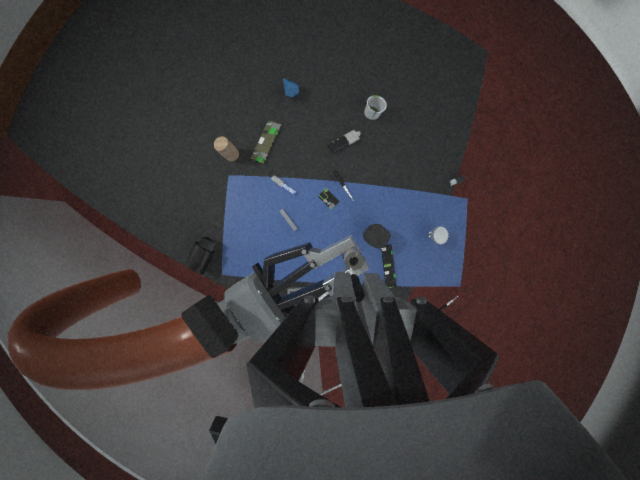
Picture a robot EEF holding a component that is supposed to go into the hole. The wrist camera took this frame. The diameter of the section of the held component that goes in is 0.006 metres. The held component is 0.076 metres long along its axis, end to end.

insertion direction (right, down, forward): [0.05, -0.12, 0.99]
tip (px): (350, 268)
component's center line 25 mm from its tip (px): (352, 275)
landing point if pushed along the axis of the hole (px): (349, 265)
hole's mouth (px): (354, 261)

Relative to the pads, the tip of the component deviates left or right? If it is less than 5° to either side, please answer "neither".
neither
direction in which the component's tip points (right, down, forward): [0.05, -0.09, 0.99]

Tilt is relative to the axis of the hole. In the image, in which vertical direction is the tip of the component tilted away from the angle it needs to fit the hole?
Down
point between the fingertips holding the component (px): (355, 287)

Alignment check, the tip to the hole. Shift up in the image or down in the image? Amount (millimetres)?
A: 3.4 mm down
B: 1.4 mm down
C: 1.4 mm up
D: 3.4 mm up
D

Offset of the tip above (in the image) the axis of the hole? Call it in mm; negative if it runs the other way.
-3.4

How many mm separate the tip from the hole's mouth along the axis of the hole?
Unclear when looking along the axis: probably 3 to 26 mm. A side view would help.

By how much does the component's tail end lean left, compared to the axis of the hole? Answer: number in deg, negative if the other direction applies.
0.1
